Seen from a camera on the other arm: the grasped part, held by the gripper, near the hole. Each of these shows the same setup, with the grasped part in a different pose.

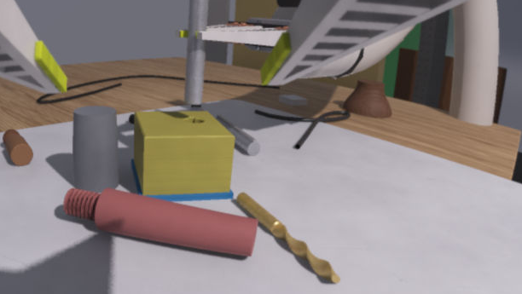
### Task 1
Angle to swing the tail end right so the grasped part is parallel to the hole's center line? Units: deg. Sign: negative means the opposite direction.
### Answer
-1

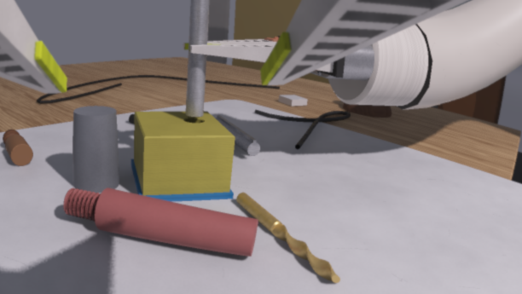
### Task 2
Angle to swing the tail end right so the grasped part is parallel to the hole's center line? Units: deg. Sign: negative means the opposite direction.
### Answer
0

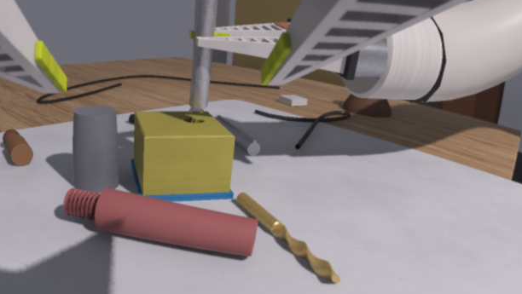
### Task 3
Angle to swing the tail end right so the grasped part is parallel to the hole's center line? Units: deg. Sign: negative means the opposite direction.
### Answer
-2

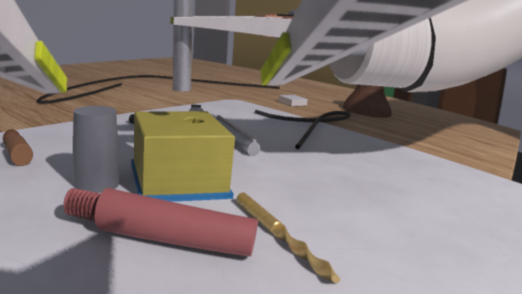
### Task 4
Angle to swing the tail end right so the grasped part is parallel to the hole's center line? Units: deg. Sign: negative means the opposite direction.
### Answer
+1

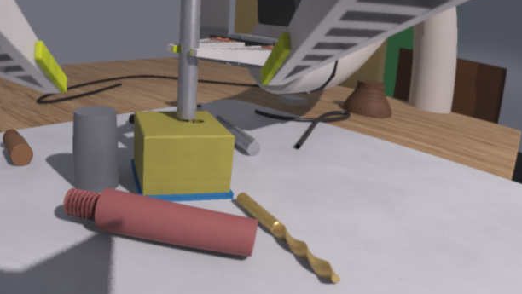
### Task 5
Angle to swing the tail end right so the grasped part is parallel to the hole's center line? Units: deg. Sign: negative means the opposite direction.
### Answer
0

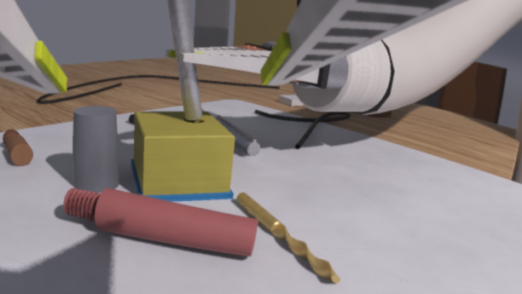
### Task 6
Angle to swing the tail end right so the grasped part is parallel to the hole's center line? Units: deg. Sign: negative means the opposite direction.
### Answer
+10

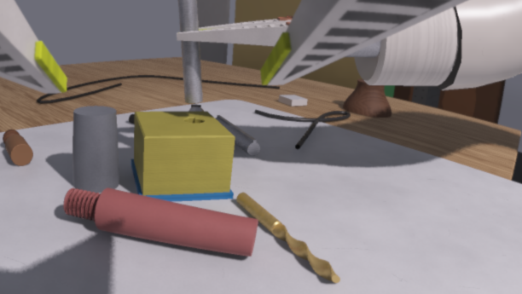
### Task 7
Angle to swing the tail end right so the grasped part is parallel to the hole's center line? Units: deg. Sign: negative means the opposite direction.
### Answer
+6

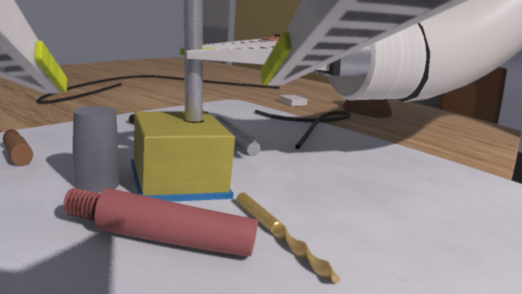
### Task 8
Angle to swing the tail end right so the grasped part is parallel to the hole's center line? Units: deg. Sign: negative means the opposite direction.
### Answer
+3
